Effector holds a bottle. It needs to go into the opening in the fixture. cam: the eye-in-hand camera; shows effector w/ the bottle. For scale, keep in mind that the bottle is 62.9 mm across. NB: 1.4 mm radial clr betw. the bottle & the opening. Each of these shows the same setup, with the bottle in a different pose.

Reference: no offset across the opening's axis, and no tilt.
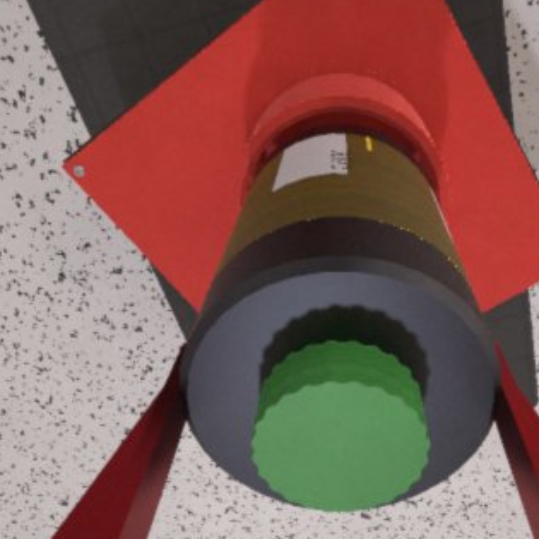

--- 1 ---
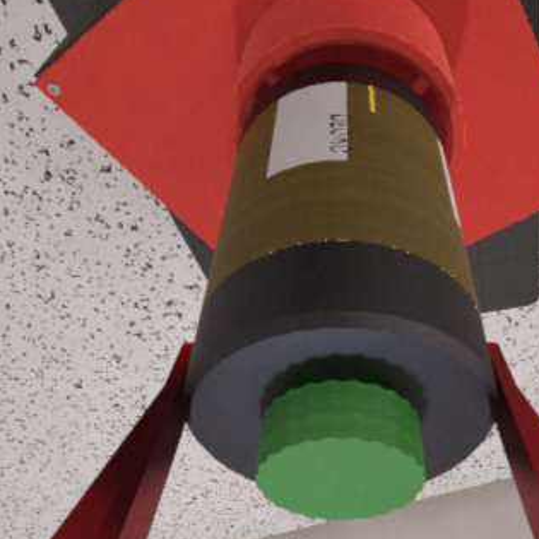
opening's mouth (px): (344, 152)
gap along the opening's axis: 4 mm

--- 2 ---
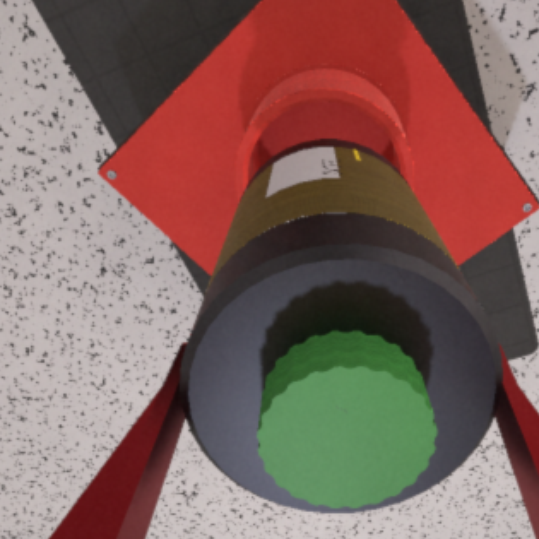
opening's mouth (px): (324, 183)
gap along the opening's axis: 55 mm

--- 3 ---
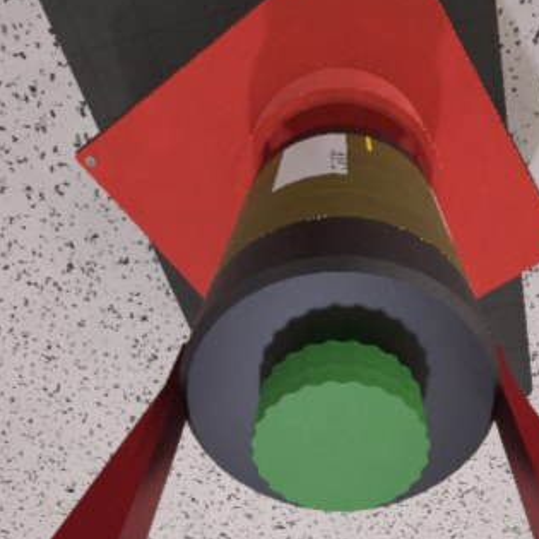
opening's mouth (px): (339, 197)
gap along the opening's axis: 21 mm

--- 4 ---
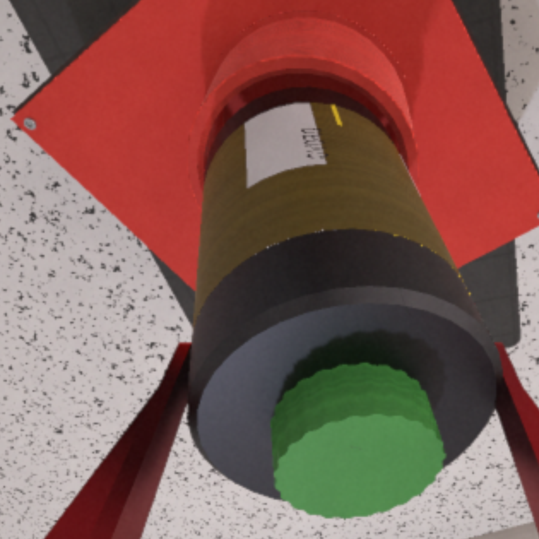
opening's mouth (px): (303, 177)
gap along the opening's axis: 4 mm

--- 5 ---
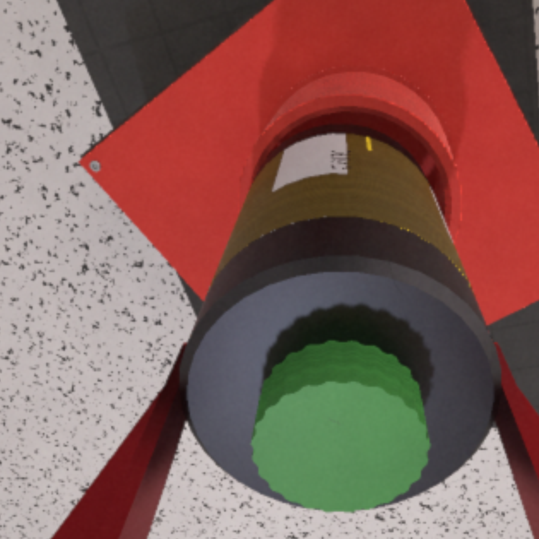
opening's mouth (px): (348, 212)
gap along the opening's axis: 3 mm

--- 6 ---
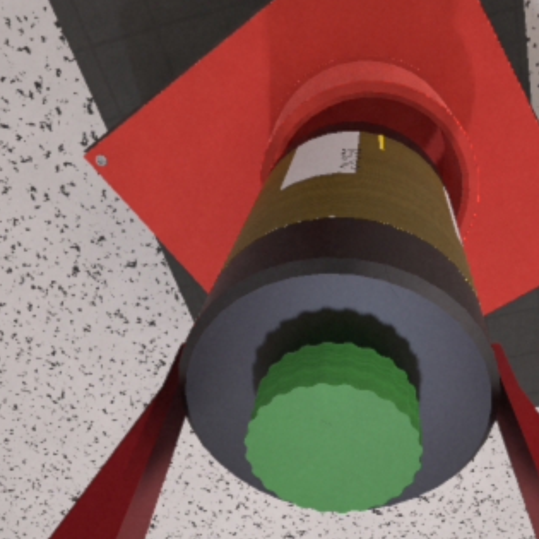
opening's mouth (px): (368, 198)
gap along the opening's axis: 7 mm

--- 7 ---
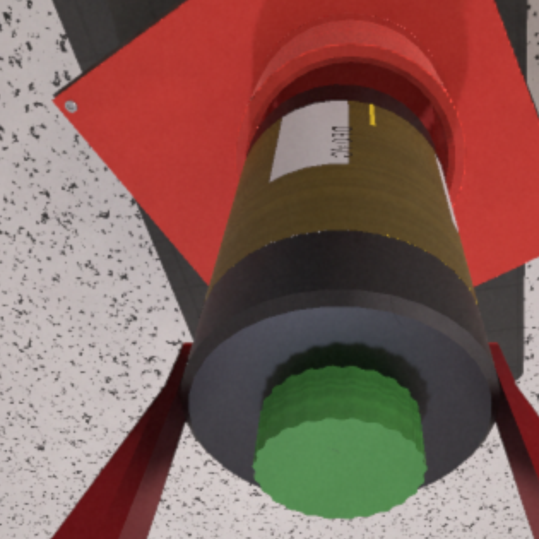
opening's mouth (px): (350, 169)
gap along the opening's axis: 6 mm
